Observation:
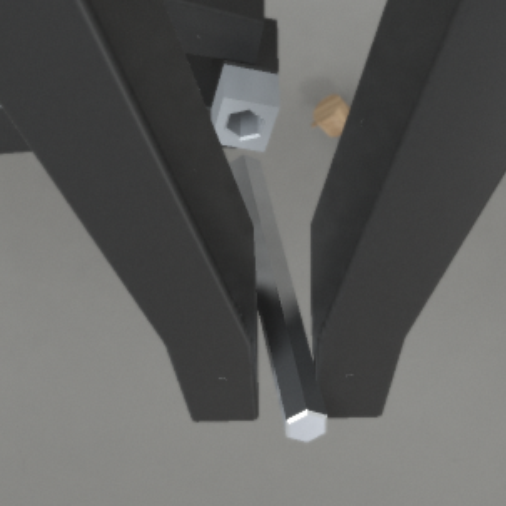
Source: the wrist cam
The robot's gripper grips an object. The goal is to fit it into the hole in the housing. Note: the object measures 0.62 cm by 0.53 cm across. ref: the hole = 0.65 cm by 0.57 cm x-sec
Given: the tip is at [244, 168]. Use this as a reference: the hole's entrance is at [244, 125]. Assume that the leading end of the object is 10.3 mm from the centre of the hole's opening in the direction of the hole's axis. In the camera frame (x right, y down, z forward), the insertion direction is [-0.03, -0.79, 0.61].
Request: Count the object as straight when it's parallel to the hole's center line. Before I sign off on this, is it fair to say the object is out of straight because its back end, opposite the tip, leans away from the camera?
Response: No

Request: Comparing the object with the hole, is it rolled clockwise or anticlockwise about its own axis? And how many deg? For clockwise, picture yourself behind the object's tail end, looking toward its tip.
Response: anticlockwise, 13.9 degrees

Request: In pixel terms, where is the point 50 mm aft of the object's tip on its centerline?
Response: [295, 379]

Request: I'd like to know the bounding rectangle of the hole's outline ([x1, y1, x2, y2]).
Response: [226, 112, 262, 138]

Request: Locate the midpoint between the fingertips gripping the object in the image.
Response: [285, 356]

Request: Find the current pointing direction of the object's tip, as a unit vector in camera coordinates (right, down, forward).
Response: [-0.18, -0.66, 0.73]

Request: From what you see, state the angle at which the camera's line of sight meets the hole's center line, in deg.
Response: 43.1 degrees

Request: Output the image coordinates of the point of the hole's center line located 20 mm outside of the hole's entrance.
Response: [244, 211]

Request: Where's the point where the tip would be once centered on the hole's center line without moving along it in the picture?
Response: [244, 168]
